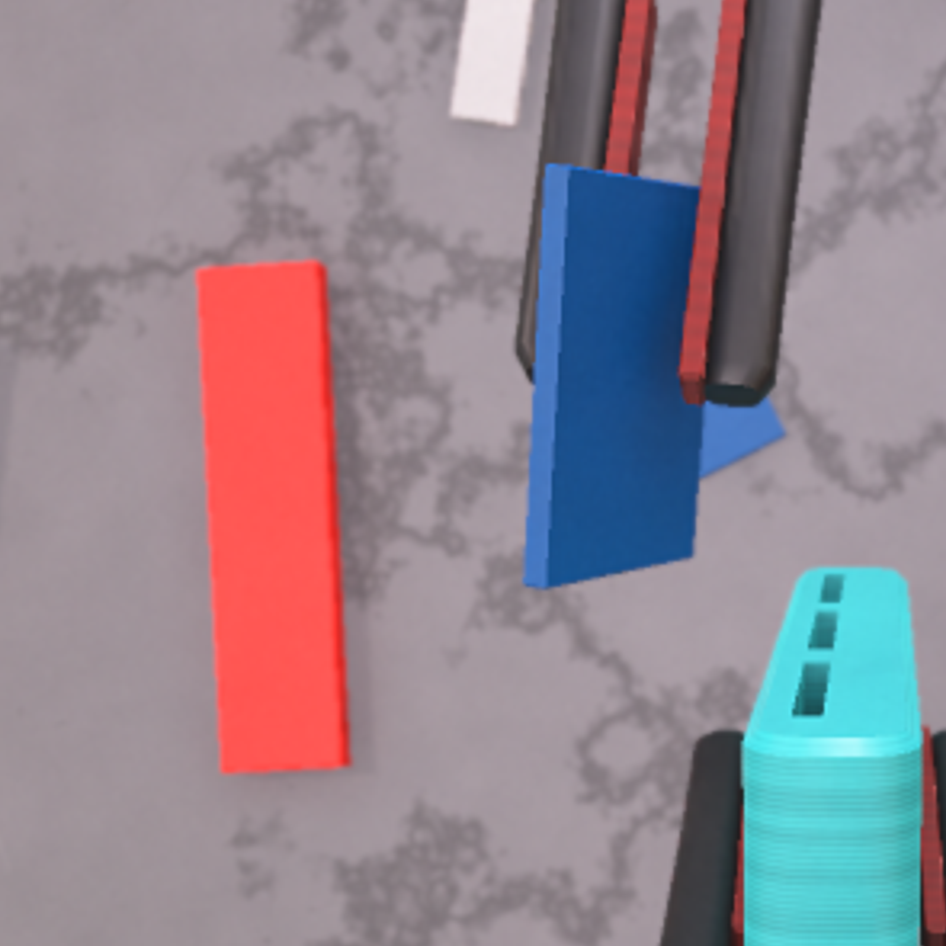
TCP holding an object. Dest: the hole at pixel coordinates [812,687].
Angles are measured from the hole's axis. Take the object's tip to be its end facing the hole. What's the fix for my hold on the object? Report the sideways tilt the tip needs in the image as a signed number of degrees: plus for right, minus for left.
5°
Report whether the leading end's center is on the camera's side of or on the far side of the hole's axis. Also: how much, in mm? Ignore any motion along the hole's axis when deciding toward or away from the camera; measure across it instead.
far side, 2.0 mm
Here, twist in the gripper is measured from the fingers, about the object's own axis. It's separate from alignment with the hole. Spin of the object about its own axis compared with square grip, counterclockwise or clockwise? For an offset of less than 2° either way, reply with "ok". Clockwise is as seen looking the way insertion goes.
clockwise
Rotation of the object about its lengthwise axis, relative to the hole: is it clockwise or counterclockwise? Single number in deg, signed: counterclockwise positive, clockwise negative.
-23
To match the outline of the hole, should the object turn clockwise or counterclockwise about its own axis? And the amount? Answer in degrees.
counterclockwise, 23°
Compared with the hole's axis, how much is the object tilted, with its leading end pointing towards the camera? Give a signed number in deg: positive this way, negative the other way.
-2
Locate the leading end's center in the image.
(613, 571)
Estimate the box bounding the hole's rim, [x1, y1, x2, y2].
[791, 662, 831, 716]
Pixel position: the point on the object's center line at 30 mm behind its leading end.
(637, 203)
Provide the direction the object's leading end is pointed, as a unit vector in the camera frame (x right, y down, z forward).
[-0.09, 0.97, 0.22]
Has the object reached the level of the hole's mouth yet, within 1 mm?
no
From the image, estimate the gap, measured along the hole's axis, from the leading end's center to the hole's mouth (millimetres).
9.6 mm
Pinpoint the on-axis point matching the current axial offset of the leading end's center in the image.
(813, 574)
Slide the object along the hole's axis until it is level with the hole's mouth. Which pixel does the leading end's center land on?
(615, 684)
